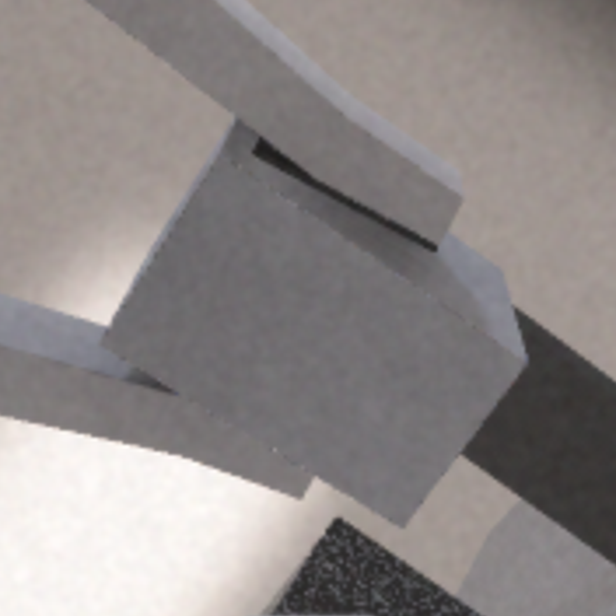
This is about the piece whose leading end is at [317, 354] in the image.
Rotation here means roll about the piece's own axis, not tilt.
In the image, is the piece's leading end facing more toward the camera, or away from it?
toward
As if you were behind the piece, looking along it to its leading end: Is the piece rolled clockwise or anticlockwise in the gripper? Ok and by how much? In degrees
anticlockwise, 7 degrees
